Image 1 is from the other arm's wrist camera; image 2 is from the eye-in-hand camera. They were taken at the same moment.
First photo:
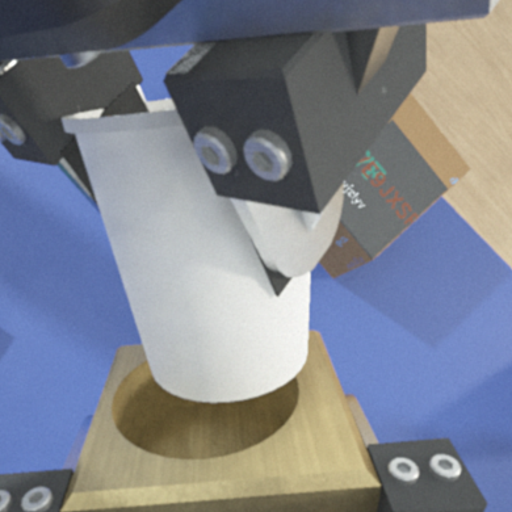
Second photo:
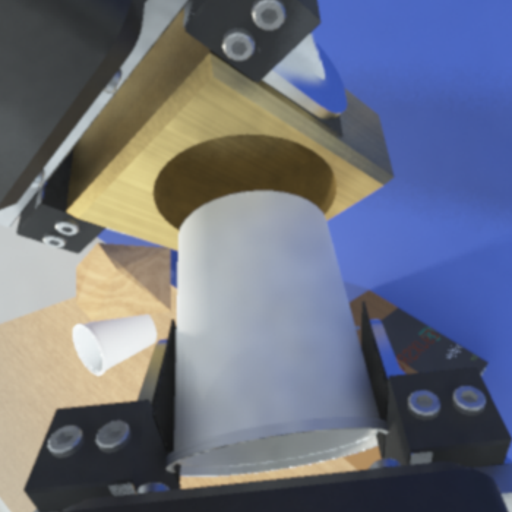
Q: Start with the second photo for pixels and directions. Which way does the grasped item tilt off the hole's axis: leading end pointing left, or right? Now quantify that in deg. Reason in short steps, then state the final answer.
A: Leading end at (254, 237)
50 mm back along its center line: (278, 429)
If it were straight, that would be at (271, 431)
The difference has a component of 7.5 px right
At about 4.6 px/mm, that's 7.5 / 4.6 = 1.6 mm
Its tail end leans asin(1.6 / 50) = 2° that way, so its leading end points left
=> left, 2°
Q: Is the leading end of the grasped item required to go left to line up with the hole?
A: yes
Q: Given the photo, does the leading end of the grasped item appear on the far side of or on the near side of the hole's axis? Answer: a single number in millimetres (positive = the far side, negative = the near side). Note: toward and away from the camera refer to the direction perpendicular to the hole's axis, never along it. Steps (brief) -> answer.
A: The second photo: leading end at (254, 237), hole at (247, 198)
The first photo: leading end at (228, 352), hole at (205, 390)
Let g be the gap along the axis, d the offset away from the second photo's camera, and s the offset to the right in the second photo
s ≈ 1.0 mm
In the second photo it looks 10.2 mm out along the axis: 0.81 g + 0.59 d = 10.2
In the first photo it looks 7.0 mm across the axis (right is positive): 0.8 d - 0.6 s = 7.0
Solving: g = 5.7 mm, d = 9.5 mm
=> 9.5
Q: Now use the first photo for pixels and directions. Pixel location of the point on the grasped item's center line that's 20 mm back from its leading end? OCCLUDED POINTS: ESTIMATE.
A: (218, 279)
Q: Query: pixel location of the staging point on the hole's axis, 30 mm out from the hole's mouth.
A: (189, 276)
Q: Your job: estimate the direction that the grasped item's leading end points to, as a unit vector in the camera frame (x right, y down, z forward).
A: [0.11, 0.84, 0.54]
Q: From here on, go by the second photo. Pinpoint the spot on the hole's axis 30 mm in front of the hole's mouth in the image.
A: (256, 307)
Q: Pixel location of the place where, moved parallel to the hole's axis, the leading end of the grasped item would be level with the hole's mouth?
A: (253, 219)
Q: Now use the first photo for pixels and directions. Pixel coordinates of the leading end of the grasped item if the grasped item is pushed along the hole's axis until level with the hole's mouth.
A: (230, 371)
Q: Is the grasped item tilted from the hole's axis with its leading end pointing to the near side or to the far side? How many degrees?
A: near side, 1°
